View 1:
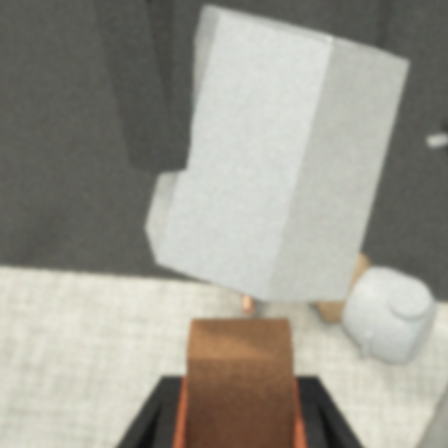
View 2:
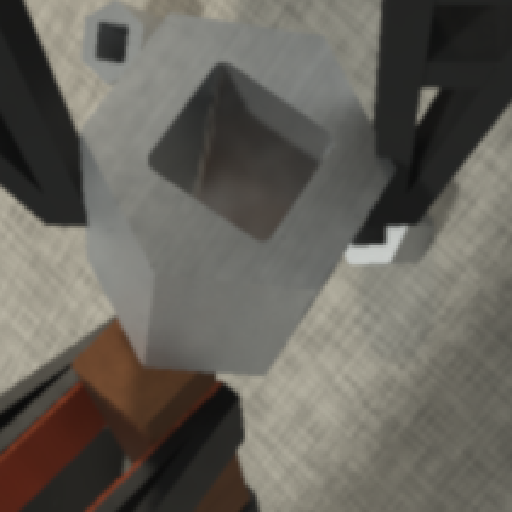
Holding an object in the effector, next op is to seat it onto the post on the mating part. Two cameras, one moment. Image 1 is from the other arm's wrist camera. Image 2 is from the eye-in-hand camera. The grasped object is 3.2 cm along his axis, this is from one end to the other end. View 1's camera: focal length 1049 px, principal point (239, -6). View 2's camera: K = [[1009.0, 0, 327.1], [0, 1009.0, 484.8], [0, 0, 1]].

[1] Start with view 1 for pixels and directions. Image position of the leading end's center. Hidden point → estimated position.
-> (242, 264)
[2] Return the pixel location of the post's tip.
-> (239, 336)
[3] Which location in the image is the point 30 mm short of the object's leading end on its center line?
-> (299, 46)
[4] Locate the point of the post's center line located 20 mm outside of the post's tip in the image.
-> (239, 173)
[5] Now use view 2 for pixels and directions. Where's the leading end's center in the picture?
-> (209, 272)
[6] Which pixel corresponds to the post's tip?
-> (141, 360)
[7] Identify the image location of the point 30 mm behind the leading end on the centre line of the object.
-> (240, 160)
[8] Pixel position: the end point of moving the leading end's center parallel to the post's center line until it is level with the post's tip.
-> (213, 291)
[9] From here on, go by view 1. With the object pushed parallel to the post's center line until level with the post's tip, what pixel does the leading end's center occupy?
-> (242, 300)
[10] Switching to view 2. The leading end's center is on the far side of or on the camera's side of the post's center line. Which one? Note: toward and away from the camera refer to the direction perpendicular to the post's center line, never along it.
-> Far side
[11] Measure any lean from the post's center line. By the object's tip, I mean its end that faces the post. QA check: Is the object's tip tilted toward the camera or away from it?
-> The tip is tilted 11.7° away from the camera.
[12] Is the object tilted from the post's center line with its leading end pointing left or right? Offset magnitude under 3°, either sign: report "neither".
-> Left
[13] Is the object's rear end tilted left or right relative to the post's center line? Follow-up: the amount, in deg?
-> Right, 8.9°
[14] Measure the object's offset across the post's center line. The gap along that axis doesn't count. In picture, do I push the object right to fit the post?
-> No
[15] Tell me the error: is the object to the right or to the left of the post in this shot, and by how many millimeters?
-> To the right, 11.3 millimeters
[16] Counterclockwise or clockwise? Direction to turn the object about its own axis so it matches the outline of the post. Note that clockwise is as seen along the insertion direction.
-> Clockwise
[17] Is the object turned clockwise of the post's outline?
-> No.
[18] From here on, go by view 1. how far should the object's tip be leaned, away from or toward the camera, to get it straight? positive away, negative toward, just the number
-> +2.0°
